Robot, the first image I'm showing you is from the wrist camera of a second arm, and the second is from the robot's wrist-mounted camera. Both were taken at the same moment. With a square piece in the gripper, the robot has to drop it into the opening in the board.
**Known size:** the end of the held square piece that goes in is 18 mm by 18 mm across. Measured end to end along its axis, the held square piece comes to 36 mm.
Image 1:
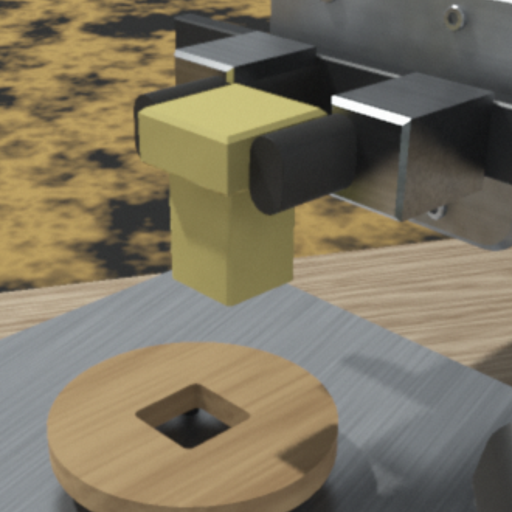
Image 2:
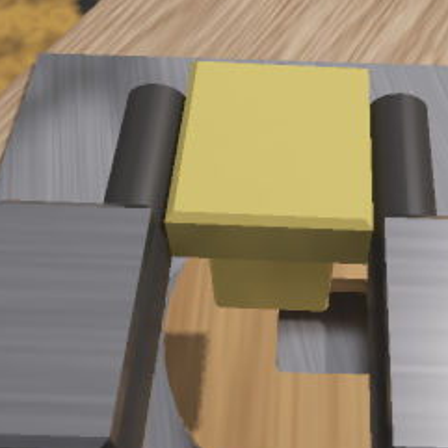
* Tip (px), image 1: (232, 278)
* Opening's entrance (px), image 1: (192, 414)
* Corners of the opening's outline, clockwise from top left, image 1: (131, 413), (196, 381), (254, 415), (188, 451)
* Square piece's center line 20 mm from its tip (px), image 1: (232, 186)
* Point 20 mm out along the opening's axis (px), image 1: (190, 337)
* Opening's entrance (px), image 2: (325, 323)
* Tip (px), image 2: (274, 255)
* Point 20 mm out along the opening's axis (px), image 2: (329, 281)
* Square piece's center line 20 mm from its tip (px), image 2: (274, 195)
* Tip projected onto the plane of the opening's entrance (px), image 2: (275, 338)
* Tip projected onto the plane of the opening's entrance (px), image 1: (233, 427)
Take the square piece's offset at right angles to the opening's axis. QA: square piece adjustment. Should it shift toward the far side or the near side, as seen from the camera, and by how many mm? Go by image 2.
Far side, 3.5 mm
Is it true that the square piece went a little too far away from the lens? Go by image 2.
No
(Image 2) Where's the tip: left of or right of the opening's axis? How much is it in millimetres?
9.9 mm left
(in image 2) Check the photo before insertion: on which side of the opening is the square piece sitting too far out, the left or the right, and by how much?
The left, 9.9 mm
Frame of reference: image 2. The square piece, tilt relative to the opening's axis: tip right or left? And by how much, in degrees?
1° left
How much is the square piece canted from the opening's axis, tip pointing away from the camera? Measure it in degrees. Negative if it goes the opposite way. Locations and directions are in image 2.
+1
